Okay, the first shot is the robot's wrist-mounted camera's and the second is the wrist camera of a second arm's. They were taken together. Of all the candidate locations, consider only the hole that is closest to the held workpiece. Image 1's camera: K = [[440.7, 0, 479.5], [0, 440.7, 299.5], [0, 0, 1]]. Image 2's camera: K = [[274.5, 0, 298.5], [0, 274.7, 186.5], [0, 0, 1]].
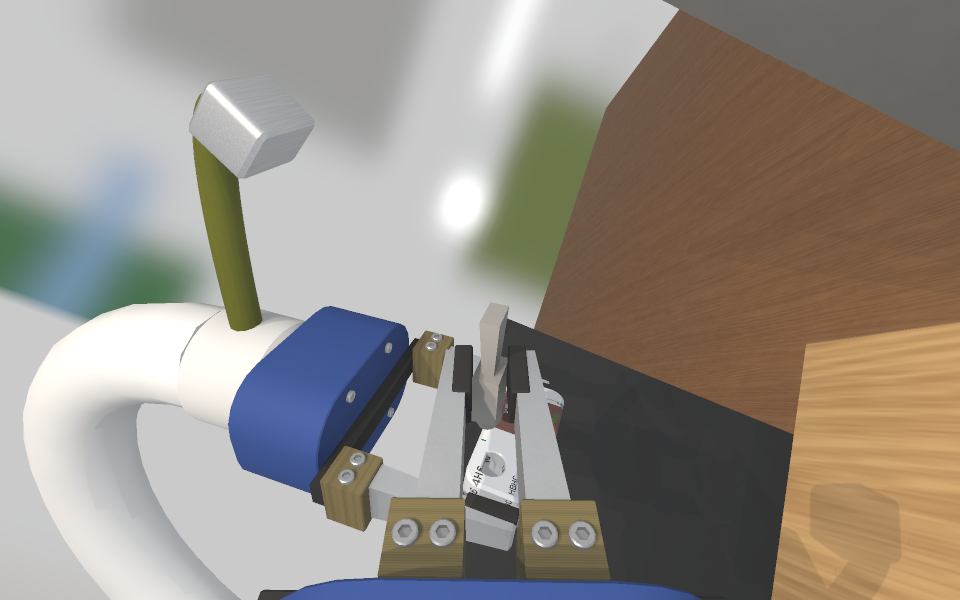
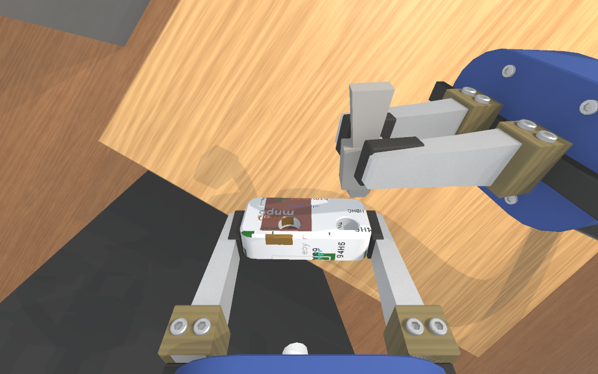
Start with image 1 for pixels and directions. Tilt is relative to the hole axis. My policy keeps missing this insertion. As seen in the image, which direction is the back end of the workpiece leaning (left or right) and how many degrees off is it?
Left, 7 degrees
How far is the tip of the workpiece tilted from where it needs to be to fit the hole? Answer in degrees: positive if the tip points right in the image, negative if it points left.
+7°
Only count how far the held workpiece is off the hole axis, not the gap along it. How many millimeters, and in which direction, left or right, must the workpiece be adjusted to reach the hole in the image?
5.5 mm, right
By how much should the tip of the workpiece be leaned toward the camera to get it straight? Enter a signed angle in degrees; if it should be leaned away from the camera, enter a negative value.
-3°
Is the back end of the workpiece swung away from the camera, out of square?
Yes
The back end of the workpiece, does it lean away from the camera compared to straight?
Yes
